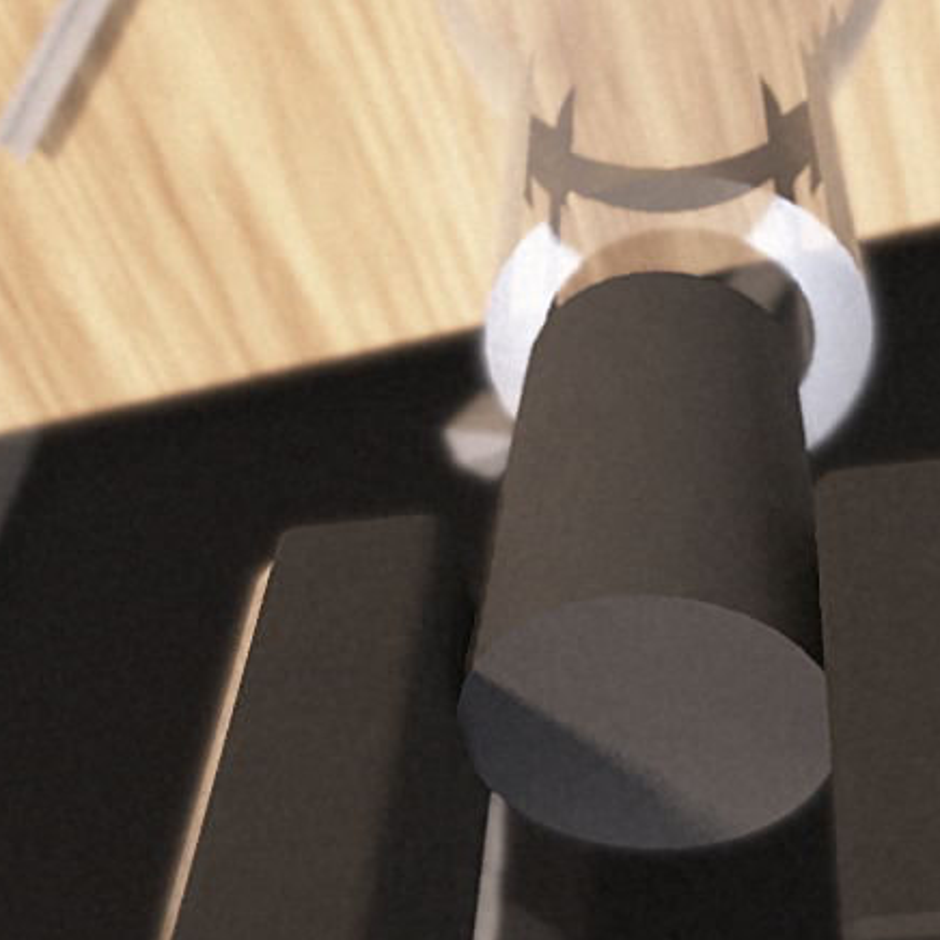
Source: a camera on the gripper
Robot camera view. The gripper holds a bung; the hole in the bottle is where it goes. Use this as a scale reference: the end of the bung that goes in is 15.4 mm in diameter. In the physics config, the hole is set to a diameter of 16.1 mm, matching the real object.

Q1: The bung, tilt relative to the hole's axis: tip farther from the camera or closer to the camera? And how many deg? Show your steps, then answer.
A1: If it were straight, the bung would be seen about 37° from end-on
It's seen about 39° from end-on
Its back end leans 39 - 37 = 2° farther from the camera, so its tip points closer to the camera
=> closer, 2 deg
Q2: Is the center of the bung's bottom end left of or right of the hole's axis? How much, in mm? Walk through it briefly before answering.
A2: Tip at (661, 381), hole at (678, 344)
Gap along the axis ≈ 10.4 mm
Pushed straight in, it lands at (657, 272)
Its miss has a component of 17.8 px left
Scale that way ≈ 17.27 px/mm
Offset = 17.8 / 17.27 = 1.0 mm
=> left, 1.0 mm
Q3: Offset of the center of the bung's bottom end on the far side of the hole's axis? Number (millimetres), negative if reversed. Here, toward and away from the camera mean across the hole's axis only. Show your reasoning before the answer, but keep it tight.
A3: Tip at (661, 381), hole at (678, 344)
Gap along the axis ≈ 10.4 mm
Pushed straight in, it lands at (657, 272)
Its miss has a component of 72.7 px closer to the camera
Scale that way ≈ 14.22 px/mm
Offset = 72.7 / 14.22 = 5.1 mm
=> -5.1
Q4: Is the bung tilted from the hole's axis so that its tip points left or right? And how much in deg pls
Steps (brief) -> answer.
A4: Tip at (661, 381)
20 mm back along its center line: (650, 665)
If it were straight, that would be at (669, 654)
The difference has a component of 19.4 px left
At about 22.8 px/mm, that's 19.4 / 22.8 = 0.9 mm
Its back end leans asin(0.9 / 20) = 3° that way, so its tip points right
=> right, 3 deg
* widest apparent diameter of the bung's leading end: 270 px
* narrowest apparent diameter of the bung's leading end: 210 px
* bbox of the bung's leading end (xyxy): [526, 271, 796, 481]
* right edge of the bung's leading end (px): (797, 379)
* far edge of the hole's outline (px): (682, 450)
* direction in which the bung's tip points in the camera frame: [0.06, -0.63, 0.78]
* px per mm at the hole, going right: 17.0
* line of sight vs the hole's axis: 36 deg
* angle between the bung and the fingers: 0 deg
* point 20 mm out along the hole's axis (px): (688, 577)
